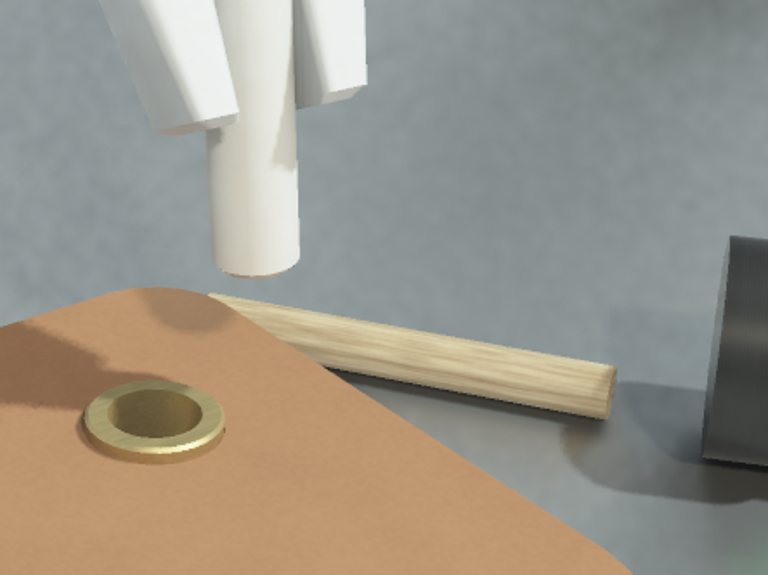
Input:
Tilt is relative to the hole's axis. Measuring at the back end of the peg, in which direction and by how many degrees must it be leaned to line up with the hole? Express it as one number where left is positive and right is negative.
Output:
-4°
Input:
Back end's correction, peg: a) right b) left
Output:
a
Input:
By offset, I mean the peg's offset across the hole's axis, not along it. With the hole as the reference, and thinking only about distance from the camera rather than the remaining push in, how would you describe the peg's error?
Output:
Further from the camera than the target
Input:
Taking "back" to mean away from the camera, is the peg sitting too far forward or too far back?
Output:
too far back
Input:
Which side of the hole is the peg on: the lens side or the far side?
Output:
the far side
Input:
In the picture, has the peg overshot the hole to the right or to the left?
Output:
It has overshot to the right.
